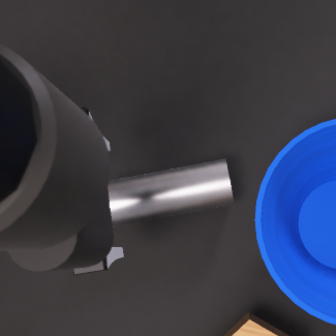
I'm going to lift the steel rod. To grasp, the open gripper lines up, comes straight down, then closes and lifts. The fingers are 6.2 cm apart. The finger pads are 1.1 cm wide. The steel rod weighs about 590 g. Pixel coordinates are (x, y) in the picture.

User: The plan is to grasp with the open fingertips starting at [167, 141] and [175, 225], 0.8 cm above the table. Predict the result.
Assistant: It's held firmly, and lifts cleanly.
